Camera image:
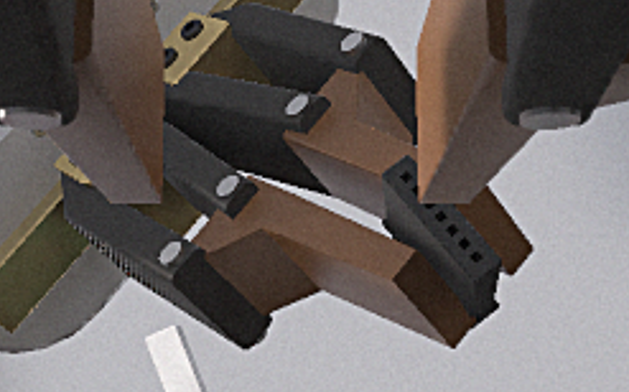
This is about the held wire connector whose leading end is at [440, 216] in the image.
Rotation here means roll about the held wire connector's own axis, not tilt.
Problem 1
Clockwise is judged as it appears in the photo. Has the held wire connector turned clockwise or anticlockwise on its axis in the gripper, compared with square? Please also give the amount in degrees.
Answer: 13° clockwise
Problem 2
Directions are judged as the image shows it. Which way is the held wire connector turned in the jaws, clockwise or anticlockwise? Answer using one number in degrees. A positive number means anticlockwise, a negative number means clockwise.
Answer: -13
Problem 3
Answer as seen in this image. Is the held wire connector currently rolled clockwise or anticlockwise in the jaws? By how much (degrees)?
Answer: 13° clockwise
